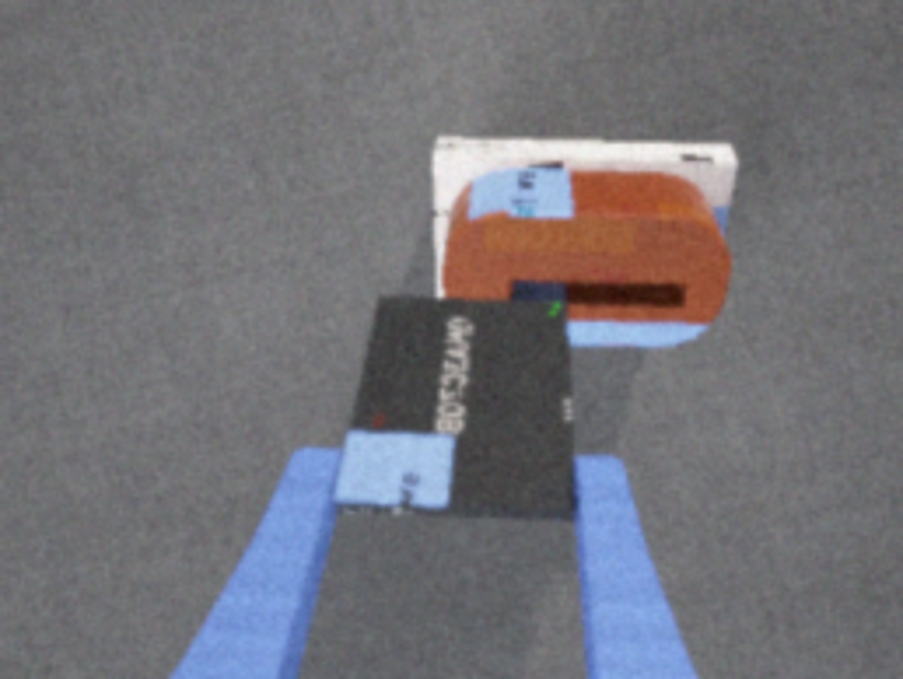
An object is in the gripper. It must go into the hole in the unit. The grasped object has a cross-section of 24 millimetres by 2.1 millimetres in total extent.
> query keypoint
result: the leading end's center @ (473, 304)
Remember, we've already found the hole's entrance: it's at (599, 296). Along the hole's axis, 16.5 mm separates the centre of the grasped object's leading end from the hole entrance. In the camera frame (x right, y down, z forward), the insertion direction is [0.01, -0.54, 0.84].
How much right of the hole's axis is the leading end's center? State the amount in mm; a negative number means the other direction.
-17.3
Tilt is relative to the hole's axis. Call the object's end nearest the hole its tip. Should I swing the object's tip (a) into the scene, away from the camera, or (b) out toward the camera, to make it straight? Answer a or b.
a
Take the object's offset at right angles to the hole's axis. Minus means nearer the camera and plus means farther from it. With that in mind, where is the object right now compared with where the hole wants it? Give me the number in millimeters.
-10.6 mm
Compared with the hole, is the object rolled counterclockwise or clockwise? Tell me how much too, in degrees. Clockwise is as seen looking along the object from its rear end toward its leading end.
0 degrees
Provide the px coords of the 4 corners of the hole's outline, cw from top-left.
(512, 282), (688, 286), (684, 309), (511, 305)
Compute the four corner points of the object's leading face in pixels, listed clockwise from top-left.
(379, 294), (568, 301), (567, 313), (380, 306)
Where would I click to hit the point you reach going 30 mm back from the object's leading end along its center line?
(456, 495)
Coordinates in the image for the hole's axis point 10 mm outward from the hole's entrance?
(604, 335)
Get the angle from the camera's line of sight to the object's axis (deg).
40 degrees
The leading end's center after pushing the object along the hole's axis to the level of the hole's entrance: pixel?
(478, 239)
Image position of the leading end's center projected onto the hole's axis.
(608, 364)
